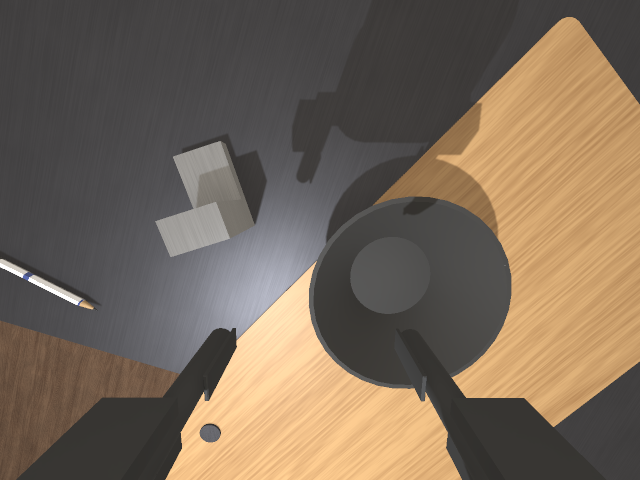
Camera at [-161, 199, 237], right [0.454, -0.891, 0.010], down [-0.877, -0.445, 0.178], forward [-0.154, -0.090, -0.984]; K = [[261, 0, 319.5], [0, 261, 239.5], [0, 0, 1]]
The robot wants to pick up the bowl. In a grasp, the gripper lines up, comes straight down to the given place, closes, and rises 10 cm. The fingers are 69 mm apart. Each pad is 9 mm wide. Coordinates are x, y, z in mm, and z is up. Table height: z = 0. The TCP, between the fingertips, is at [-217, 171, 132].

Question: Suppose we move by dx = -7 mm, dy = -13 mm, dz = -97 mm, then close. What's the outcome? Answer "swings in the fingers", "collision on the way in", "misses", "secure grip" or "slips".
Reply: swings in the fingers
